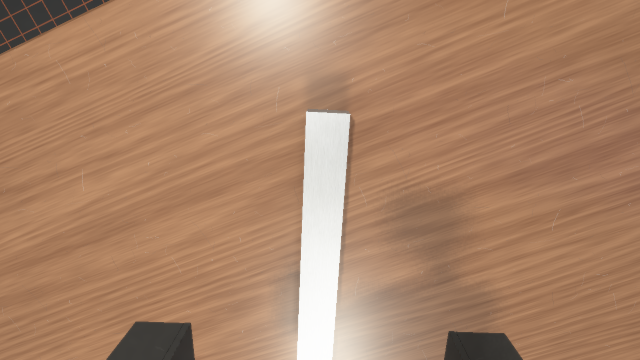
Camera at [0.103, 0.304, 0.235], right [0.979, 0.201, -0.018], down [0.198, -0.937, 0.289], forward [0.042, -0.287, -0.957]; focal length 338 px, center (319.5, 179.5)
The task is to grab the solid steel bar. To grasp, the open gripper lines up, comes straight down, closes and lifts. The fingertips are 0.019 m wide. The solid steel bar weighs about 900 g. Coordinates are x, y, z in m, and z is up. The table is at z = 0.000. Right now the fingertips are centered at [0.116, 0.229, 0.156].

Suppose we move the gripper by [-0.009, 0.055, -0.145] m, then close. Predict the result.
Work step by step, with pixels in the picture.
Open fingertips: [272, 109] and [382, 111]
Their height above the table: 0.011 m
Way in: clear.
The fingers overlap it by 0.010 m from their tips.
Width at the pads: 0.027 m
Once gripped, the pads press on it head-on.
Weight: about 900 g
Center of mass: [320, 247], 0.097 m horizontally from the middle of where it's gripped
That's more twist than the pads can resist.
Answer: It swings in the fingers, since they grip too far from its center of mass.
